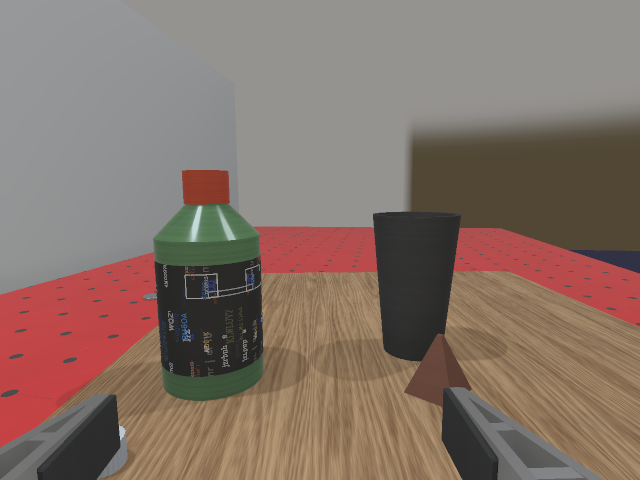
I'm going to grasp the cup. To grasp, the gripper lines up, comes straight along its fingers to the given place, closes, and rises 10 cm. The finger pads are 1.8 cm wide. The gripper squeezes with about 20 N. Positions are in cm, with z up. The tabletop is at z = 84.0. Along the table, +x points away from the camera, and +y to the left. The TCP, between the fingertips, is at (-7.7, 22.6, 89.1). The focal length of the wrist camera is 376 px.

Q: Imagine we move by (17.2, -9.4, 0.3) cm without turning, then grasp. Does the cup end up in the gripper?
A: Yes

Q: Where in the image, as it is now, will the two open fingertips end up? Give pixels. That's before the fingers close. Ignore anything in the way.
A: (359, 279) and (491, 277)

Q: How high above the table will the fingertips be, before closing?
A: 5.4 cm

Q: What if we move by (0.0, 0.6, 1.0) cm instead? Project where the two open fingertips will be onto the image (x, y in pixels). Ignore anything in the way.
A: (98, 389) and (425, 383)

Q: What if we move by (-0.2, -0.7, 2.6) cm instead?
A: (132, 343) and (470, 337)
